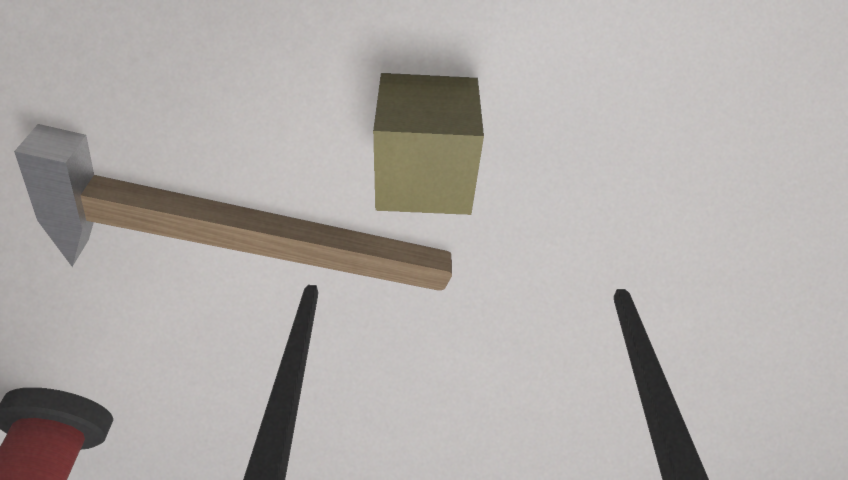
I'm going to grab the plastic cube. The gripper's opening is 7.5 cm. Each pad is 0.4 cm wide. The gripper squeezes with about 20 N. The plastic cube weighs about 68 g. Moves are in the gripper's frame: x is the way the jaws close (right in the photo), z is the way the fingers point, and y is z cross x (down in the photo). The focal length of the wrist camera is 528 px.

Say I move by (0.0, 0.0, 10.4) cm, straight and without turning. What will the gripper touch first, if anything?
Nothing
